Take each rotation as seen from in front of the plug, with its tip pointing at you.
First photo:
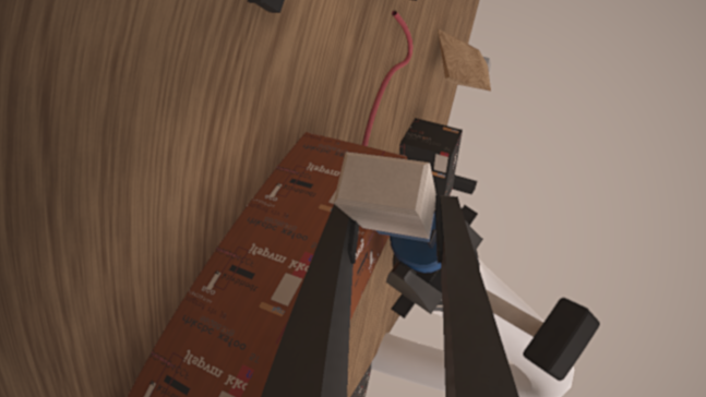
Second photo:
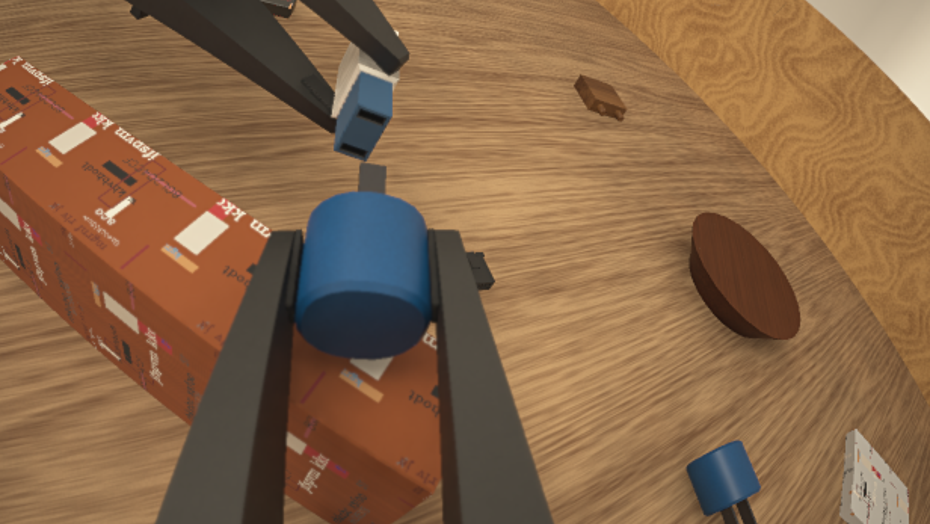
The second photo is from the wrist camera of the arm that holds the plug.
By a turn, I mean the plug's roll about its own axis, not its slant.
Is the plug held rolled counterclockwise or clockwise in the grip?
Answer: Counterclockwise
